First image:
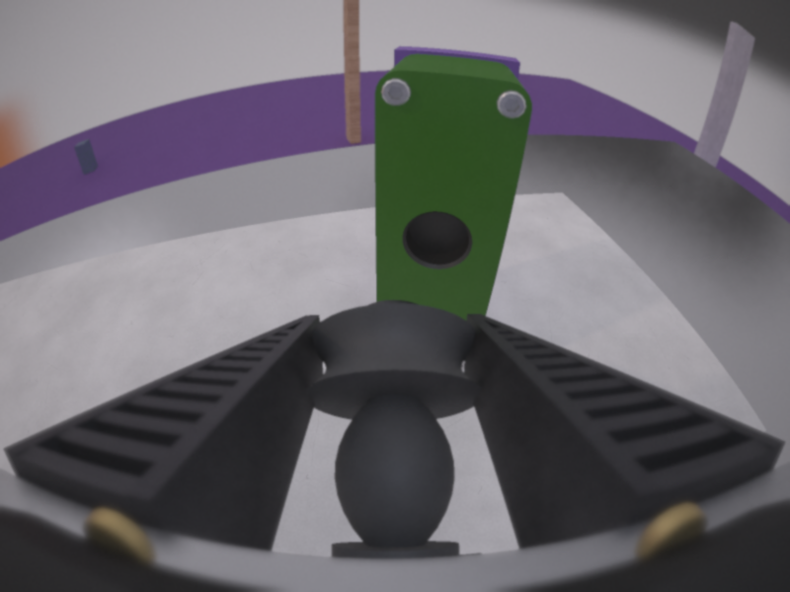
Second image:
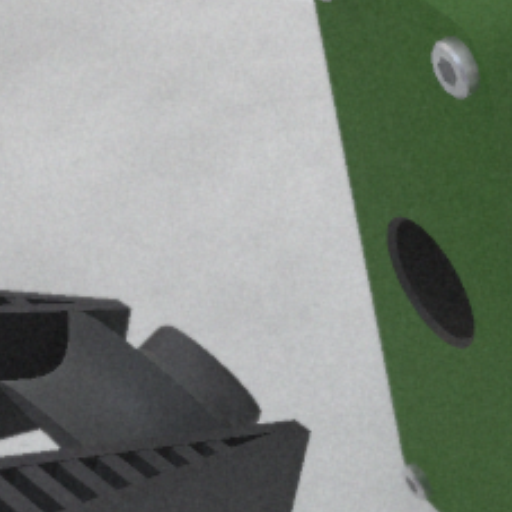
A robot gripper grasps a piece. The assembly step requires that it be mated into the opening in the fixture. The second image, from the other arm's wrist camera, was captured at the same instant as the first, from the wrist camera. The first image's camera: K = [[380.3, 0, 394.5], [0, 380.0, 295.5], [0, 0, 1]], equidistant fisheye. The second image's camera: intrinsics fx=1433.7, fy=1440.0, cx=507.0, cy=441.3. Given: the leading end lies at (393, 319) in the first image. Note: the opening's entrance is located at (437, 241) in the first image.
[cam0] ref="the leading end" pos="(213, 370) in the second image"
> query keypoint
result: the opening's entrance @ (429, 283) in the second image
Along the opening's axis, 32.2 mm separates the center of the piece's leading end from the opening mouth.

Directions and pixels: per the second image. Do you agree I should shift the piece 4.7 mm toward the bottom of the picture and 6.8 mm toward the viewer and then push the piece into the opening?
No. Swing the piece's tail end 16° toward the top of the picture and 3° toward the viewer, pivoting on its leading end. Then make that move, and slide it straight in.
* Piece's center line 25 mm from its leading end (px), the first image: (394, 420)
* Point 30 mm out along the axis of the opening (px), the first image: (428, 312)
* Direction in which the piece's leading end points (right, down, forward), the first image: [-0.01, -0.84, 0.54]
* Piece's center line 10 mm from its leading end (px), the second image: (163, 422)
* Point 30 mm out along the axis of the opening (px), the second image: (253, 386)
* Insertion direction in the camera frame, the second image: [0.78, -0.51, 0.36]
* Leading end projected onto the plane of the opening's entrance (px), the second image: (398, 264)
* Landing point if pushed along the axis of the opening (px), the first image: (410, 243)

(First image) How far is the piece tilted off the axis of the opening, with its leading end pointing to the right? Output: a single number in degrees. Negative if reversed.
-11

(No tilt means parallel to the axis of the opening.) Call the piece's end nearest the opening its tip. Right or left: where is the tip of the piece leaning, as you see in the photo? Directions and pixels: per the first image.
left
